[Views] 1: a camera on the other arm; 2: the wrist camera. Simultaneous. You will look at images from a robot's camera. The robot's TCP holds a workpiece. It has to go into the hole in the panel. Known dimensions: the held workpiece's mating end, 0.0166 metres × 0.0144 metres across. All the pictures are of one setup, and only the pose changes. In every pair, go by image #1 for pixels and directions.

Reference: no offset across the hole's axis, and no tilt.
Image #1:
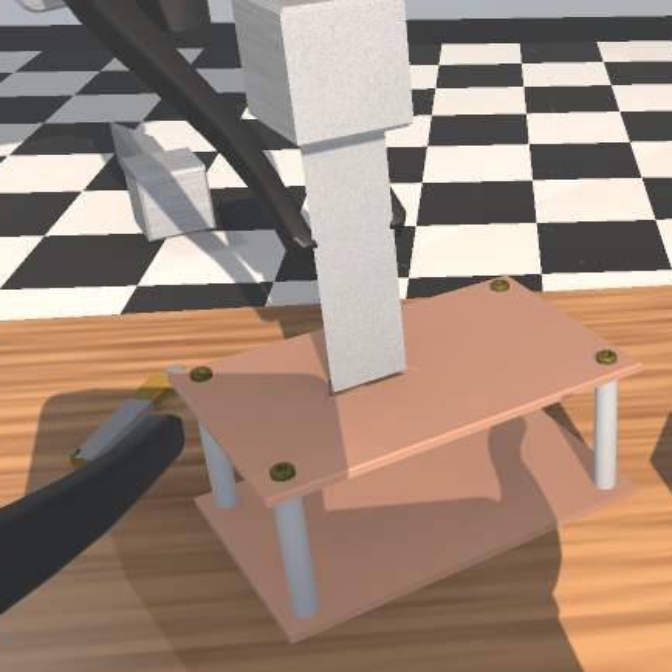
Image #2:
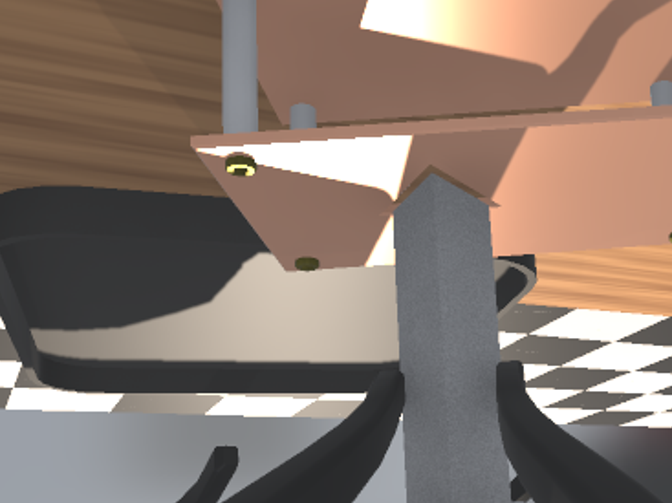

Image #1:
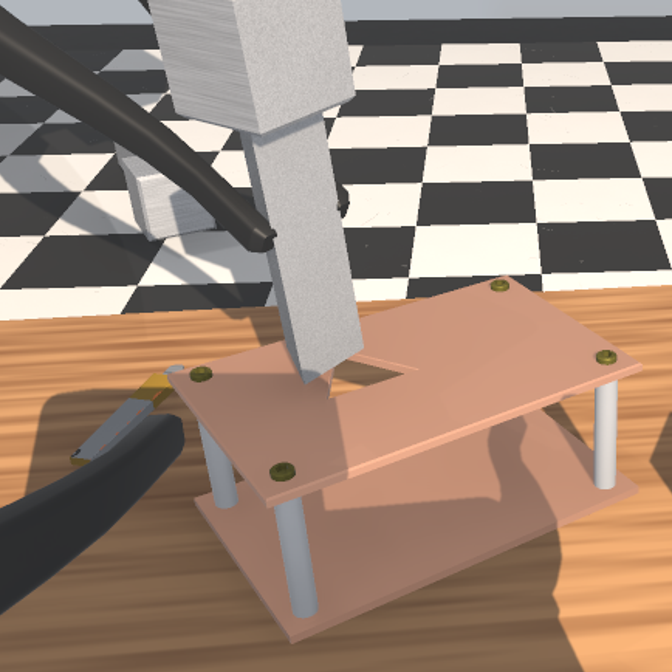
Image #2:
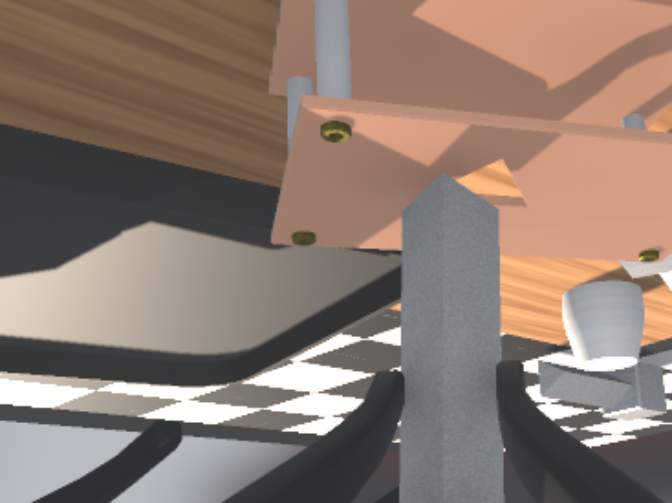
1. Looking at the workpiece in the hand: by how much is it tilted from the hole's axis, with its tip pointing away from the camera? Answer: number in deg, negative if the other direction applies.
1
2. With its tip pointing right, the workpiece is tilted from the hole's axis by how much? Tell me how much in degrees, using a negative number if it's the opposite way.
3
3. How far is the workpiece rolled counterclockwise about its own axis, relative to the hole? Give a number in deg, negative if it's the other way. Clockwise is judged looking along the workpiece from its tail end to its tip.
19
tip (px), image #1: (318, 359)
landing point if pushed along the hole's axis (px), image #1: (320, 375)

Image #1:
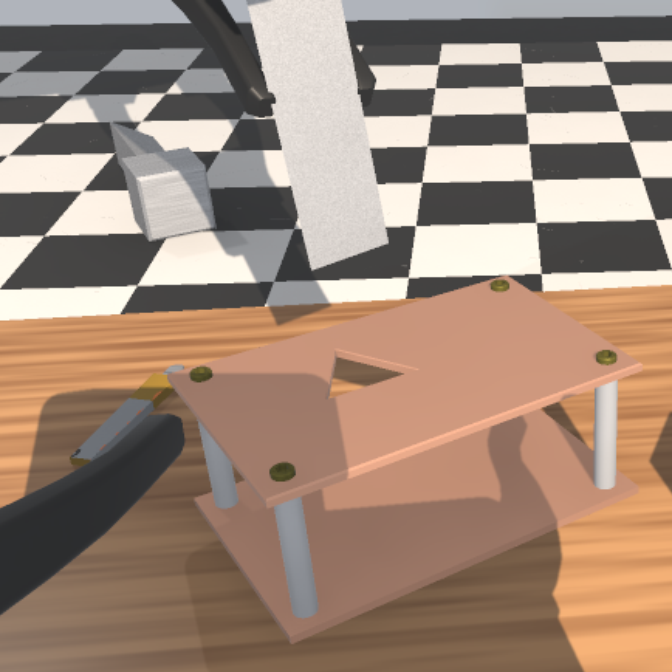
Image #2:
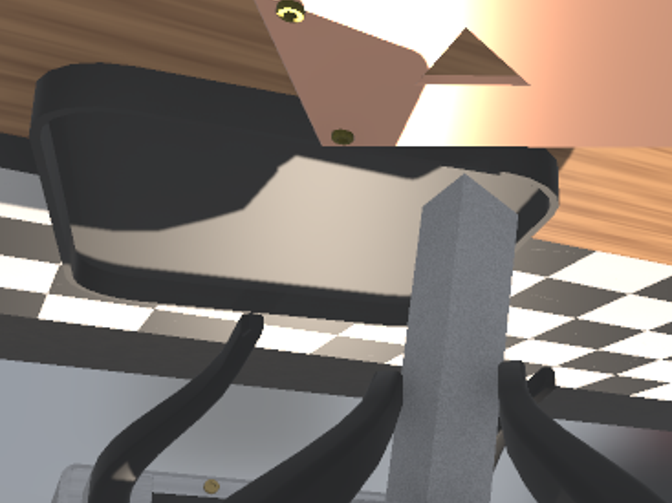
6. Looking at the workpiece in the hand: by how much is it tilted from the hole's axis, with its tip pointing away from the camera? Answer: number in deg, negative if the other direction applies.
1
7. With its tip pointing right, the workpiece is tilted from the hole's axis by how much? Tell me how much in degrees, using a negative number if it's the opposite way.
5
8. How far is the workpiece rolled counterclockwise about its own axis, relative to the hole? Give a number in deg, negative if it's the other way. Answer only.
0
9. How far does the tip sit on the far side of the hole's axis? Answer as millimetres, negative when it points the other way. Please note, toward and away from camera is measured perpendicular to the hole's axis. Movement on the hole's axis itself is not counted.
2.9
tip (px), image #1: (340, 248)
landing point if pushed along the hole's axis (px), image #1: (354, 365)

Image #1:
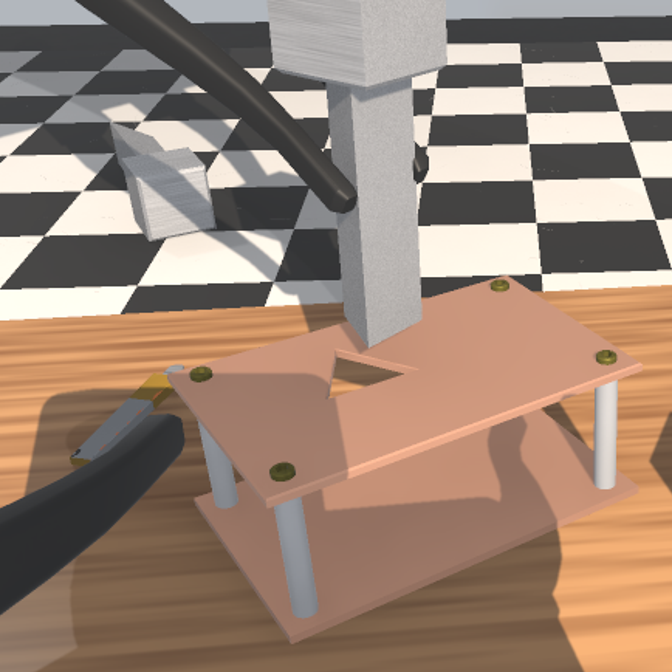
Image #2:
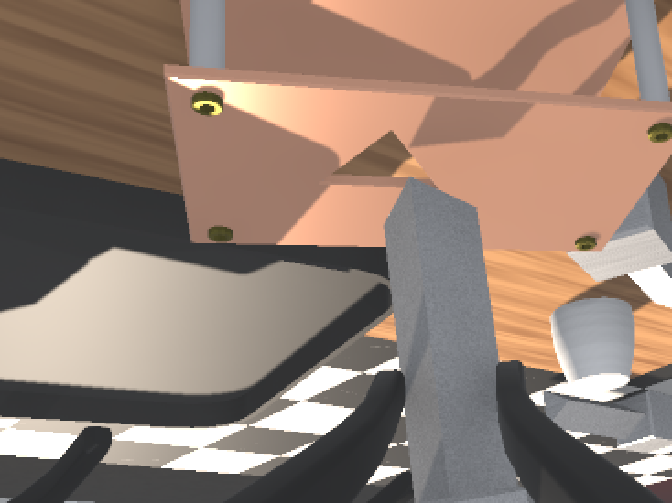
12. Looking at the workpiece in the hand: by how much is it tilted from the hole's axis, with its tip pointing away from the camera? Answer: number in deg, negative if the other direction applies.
-2
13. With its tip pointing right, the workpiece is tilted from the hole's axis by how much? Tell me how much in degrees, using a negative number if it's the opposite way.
-2
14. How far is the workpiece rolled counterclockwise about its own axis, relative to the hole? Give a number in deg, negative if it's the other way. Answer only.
22
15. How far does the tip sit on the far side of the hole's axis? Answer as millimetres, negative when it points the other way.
4.4
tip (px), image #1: (378, 327)
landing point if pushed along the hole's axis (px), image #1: (381, 359)

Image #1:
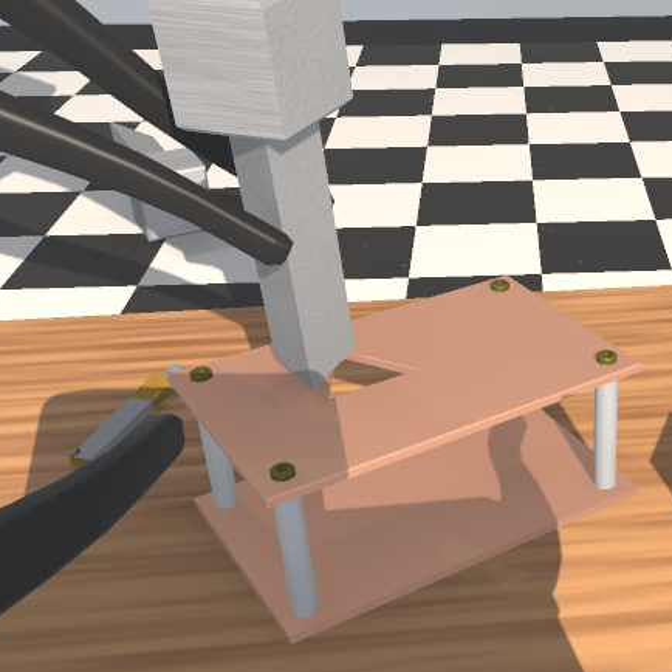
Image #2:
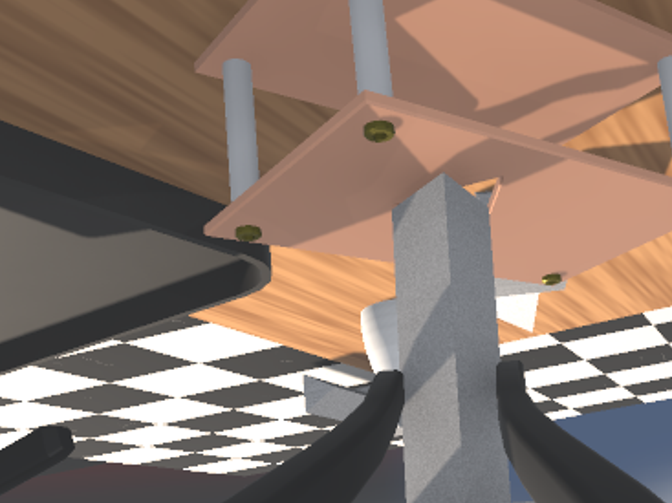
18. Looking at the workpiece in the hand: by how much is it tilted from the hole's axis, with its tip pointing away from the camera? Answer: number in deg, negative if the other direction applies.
2
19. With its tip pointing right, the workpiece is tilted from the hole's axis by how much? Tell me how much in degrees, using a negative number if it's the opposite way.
2
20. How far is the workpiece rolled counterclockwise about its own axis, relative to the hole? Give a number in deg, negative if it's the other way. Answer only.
34
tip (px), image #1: (314, 364)
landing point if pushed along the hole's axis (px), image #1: (315, 373)

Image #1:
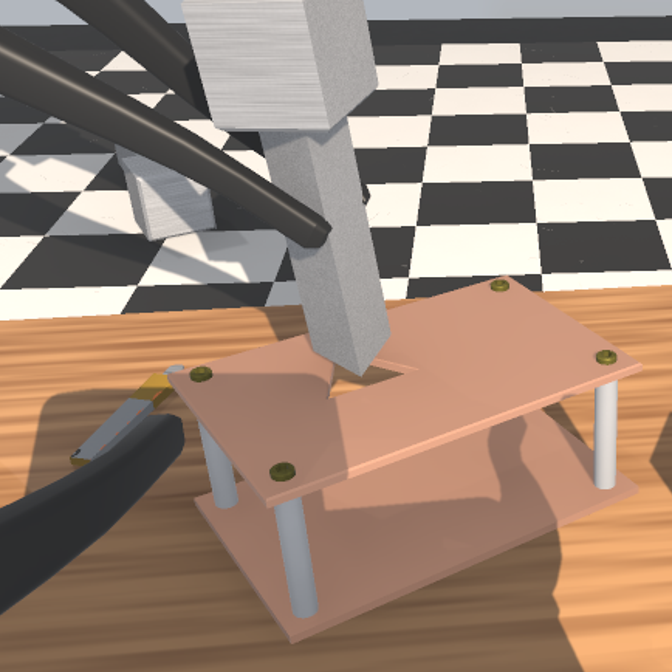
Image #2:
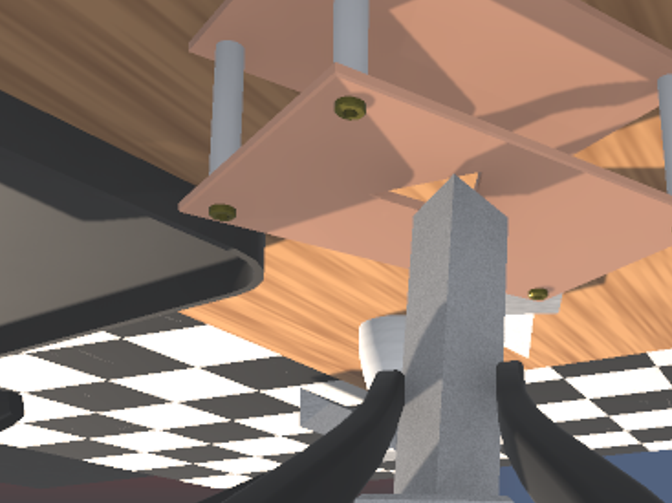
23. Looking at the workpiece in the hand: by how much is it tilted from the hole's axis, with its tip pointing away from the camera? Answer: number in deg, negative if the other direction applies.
2
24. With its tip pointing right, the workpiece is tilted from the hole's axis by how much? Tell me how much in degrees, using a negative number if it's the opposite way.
5
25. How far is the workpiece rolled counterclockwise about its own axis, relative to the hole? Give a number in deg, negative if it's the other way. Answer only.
41
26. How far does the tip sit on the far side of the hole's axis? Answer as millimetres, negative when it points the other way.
4.1
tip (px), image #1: (355, 353)
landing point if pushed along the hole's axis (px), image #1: (356, 362)
